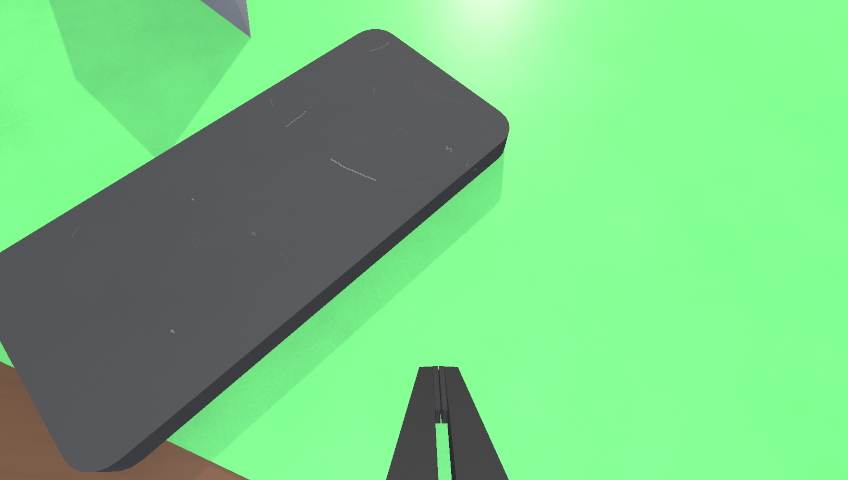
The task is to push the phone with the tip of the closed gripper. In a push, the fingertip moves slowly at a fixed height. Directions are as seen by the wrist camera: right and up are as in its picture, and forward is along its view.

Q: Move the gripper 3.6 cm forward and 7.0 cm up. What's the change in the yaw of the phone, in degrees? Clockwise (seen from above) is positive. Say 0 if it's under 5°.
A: -14
